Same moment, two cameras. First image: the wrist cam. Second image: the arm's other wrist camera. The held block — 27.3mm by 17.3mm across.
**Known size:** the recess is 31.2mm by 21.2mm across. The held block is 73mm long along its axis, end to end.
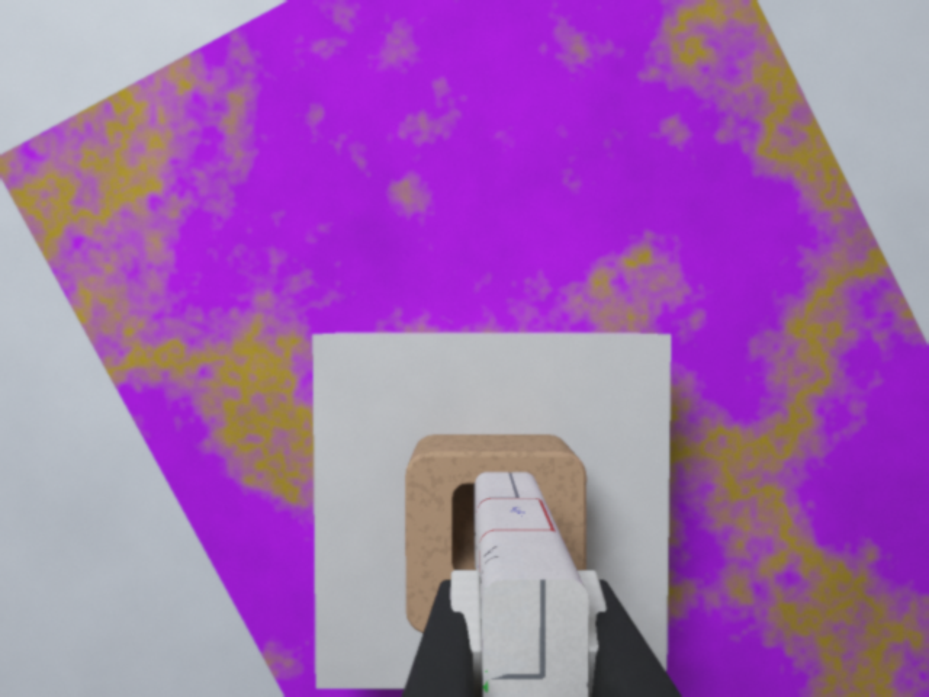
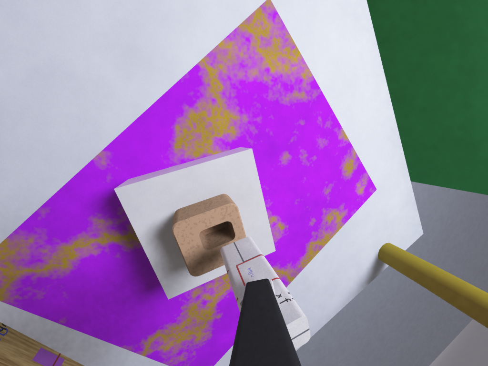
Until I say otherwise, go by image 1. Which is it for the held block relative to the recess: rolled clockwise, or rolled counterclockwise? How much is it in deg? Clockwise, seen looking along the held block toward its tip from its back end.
0°
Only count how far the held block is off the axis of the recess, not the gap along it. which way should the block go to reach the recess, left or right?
left
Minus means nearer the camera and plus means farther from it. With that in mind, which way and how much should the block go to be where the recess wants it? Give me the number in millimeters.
+10.3 mm
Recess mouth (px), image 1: [483, 530]
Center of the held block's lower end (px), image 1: [505, 520]
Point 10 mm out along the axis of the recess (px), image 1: [484, 541]
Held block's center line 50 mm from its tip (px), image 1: [522, 598]
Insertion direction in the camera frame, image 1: [0.00, -0.04, 1.00]
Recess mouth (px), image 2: [217, 235]
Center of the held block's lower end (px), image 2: [237, 250]
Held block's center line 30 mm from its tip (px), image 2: [250, 275]
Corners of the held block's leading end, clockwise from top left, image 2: [219, 248], [250, 235], [255, 252], [225, 265]
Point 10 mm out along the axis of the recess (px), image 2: [219, 241]
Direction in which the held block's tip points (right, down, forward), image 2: [-0.31, -0.21, 0.93]
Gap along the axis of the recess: 24.6 mm
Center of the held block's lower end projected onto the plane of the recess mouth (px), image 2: [230, 235]
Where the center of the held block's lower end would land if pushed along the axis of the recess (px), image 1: [500, 496]
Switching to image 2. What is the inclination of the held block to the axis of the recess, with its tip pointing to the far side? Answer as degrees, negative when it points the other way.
0
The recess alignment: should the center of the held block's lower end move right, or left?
Left
